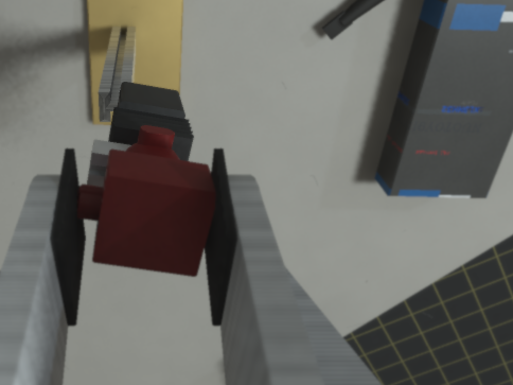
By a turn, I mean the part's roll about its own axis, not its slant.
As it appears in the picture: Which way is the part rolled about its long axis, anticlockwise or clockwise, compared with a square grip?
clockwise

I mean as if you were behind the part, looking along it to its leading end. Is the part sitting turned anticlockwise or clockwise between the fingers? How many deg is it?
clockwise, 10°
